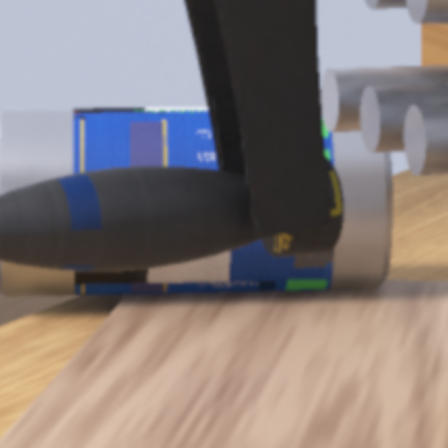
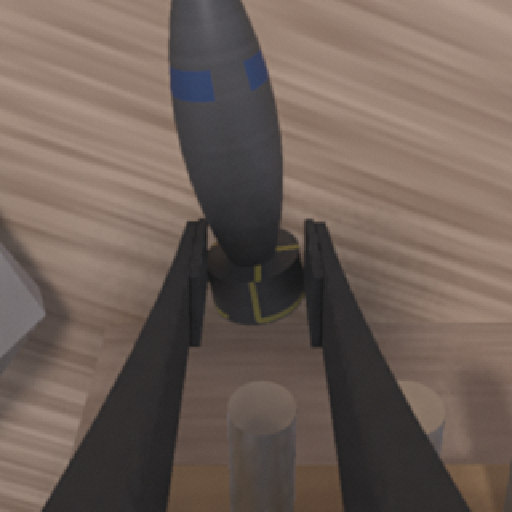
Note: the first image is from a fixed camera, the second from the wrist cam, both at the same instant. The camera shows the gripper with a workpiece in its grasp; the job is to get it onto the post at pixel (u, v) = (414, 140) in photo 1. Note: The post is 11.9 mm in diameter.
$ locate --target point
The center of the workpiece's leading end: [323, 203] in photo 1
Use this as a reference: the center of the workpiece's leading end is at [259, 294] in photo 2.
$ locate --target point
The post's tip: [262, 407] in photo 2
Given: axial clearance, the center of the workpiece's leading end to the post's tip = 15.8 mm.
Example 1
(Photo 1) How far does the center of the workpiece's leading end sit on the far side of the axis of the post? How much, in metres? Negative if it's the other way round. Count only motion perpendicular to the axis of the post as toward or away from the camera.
+0.001
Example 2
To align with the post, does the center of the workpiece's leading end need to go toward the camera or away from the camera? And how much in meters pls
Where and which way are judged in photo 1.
toward, 0.001 m
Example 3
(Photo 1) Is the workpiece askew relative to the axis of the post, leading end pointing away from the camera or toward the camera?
away
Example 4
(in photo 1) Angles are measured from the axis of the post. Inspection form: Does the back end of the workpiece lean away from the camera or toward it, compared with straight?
The back end leans 8° toward the camera.
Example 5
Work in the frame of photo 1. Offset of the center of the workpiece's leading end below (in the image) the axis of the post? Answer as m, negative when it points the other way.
+0.010
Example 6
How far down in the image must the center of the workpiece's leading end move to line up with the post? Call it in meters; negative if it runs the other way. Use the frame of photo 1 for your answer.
-0.010
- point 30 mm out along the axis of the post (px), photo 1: [238, 147]
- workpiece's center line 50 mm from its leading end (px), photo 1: [29, 226]
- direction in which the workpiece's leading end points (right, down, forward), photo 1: [0.86, -0.05, 0.51]
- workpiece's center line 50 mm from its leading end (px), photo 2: [209, 27]
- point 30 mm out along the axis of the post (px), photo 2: [261, 260]
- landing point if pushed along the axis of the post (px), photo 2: [260, 364]
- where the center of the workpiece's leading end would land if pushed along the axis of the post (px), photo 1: [414, 199]
